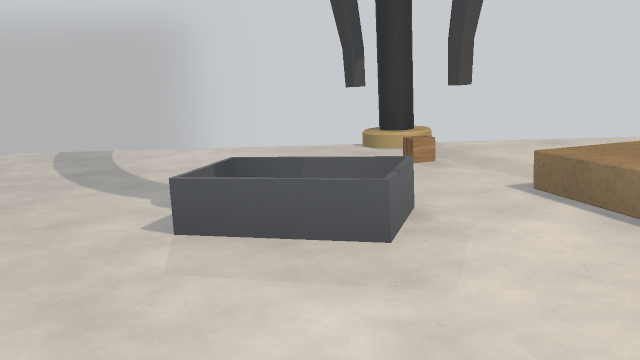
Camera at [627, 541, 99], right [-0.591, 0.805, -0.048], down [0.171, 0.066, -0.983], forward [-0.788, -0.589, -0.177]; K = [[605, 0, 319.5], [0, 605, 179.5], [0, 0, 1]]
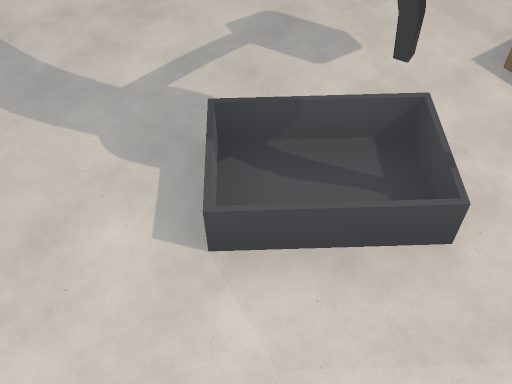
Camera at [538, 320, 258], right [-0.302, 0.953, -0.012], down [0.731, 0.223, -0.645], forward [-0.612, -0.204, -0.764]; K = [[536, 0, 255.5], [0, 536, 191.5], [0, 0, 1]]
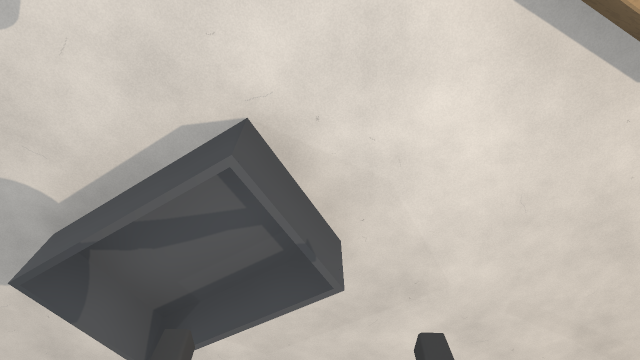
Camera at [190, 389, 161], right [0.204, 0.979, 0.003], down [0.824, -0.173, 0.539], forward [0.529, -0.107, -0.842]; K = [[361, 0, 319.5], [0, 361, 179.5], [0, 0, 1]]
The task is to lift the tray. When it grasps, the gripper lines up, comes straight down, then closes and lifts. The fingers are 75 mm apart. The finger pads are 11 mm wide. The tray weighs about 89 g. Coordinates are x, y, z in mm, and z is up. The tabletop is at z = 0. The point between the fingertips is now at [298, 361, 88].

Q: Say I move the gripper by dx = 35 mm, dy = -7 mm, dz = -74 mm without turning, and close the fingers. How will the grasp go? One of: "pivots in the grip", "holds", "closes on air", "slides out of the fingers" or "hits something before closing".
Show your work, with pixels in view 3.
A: Open fingertips: [243, 257] and [376, 260]
Their height above the table: 13 mm
Way in: clear.
The fingers overlap it by 23 mm from their tips.
Width at the pads: 17 mm
Once gripped, the pads press on it about 20° from head-on.
Weight: about 89 g
Center of mass: [191, 252], 77 mm horizontally from the middle of where it's gripped
The pads can hold that.
Answer: holds

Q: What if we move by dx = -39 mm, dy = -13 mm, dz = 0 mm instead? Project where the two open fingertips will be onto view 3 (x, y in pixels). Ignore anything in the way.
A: [96, 262] and [362, 267]

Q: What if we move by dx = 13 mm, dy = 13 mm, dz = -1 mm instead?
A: [243, 354] and [455, 357]
